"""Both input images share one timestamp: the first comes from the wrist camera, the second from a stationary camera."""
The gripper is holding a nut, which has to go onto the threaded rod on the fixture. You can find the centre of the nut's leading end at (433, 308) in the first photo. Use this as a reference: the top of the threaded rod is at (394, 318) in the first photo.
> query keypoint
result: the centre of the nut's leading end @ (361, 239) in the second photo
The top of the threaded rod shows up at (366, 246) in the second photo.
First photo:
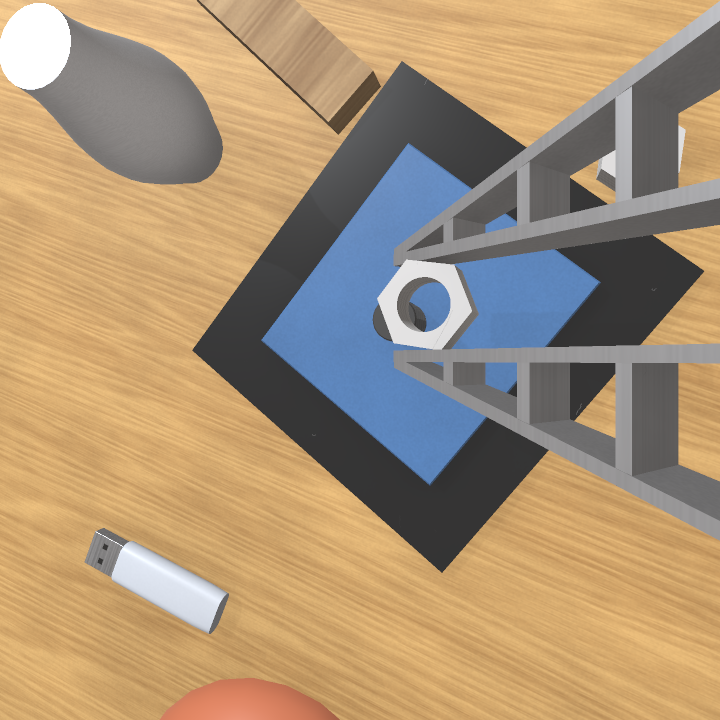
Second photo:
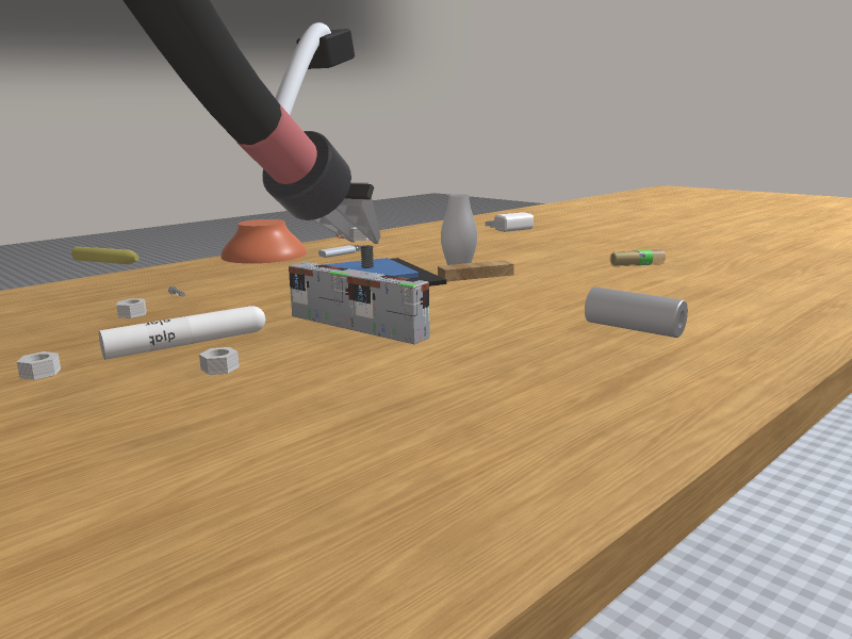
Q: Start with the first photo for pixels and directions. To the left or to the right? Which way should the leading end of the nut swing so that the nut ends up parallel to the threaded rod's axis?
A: Left

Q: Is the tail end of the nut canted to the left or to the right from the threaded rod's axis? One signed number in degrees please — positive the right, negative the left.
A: -5.5

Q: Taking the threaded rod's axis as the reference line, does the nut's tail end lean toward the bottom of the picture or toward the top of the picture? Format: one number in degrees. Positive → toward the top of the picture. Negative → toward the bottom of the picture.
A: -0.1

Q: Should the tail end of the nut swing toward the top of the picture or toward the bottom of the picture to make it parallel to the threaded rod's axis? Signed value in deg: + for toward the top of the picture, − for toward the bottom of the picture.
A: 0.1

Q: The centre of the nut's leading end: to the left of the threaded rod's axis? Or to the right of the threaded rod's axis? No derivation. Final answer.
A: Right

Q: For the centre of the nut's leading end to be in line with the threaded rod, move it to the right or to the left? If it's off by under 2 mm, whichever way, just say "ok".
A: Left

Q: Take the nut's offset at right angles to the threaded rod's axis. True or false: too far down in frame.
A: False

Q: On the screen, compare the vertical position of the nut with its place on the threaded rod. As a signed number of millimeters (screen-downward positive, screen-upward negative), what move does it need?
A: +1.9 mm

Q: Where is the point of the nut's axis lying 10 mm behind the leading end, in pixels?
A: (423, 304)

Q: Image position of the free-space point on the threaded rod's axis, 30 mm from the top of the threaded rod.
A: (366, 309)

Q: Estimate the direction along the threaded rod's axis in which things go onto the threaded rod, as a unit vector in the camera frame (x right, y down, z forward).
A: [0.25, 0.00, 0.97]

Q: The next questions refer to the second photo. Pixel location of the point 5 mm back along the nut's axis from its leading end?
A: (361, 234)

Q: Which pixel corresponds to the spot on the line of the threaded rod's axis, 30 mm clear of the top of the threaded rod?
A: (365, 213)

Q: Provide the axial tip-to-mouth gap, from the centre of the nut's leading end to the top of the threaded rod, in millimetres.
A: 8.0

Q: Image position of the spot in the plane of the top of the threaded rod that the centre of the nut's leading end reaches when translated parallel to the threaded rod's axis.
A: (362, 248)

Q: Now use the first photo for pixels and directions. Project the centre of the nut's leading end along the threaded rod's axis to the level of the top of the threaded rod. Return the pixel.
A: (437, 310)
